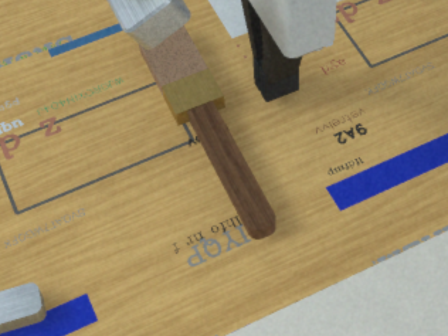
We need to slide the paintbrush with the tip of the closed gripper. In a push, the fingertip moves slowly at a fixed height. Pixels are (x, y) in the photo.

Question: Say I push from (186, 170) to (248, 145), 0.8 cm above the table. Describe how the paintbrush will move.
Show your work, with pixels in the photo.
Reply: In the photo, it goes mostly right.
The center of mass is at (202, 114).
The push's line passes below the center of mass.
Pushing right, below the center of mass, turns it counterclockwise.
Answer: It slides, and turns counterclockwise by about 25° (seen from above).
